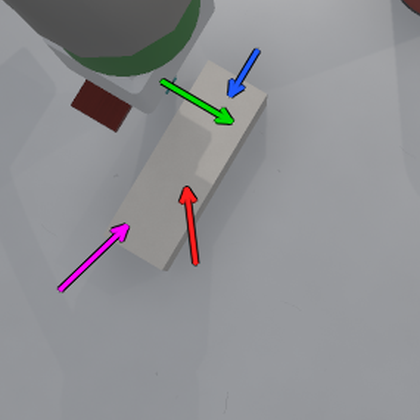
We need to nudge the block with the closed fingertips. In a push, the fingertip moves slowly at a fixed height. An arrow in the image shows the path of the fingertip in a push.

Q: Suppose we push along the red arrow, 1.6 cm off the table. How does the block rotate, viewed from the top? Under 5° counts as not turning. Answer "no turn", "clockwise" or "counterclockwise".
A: clockwise
